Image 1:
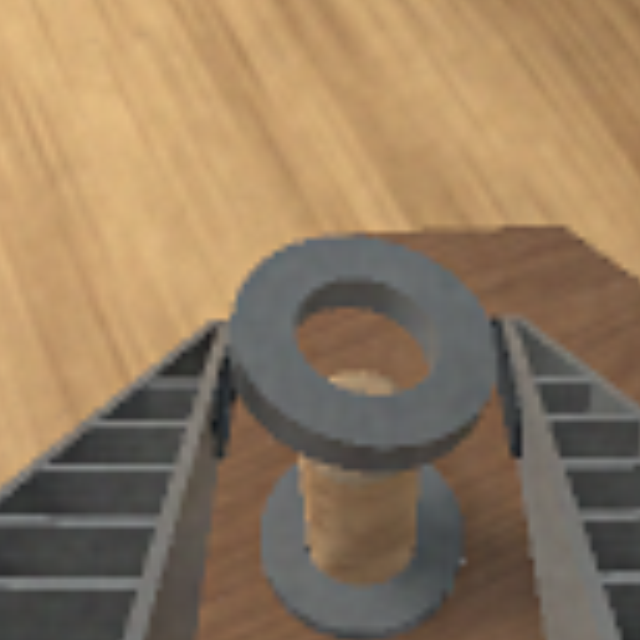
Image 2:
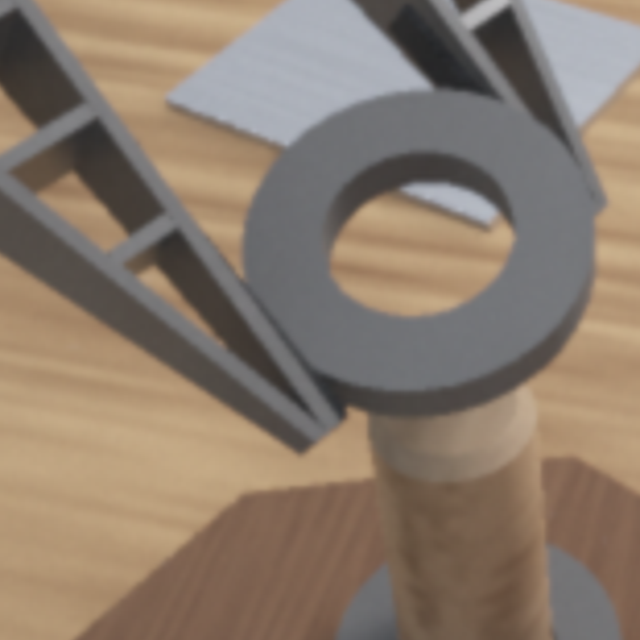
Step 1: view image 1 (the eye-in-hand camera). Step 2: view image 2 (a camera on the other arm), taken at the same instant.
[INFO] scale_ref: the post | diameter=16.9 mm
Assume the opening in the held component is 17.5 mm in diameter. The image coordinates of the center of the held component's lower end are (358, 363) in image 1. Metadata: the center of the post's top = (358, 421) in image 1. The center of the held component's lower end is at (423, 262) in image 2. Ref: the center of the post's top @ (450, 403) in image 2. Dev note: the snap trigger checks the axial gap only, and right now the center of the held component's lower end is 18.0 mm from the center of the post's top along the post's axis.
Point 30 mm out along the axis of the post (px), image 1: (356, 301)
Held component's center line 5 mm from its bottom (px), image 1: (366, 336)
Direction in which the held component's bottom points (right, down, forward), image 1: [-0.23, 0.63, 0.74]
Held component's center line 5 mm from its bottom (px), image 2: (418, 232)
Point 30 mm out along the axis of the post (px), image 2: (423, 166)
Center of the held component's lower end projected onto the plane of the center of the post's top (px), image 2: (439, 398)
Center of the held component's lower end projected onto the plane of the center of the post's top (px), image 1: (359, 430)
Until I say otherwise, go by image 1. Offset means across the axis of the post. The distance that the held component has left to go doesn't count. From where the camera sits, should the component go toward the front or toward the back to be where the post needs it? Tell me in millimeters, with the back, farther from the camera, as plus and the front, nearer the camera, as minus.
+1.3 mm
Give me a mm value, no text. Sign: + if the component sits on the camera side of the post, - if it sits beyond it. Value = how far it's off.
1.3
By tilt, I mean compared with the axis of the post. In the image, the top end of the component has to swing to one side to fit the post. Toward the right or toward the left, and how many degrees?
Toward the left, 12°
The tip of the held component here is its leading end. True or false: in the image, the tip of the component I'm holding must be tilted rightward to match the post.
True
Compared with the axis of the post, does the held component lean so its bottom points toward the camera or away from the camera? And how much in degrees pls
Toward, 10°
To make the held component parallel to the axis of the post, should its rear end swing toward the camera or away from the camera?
Toward
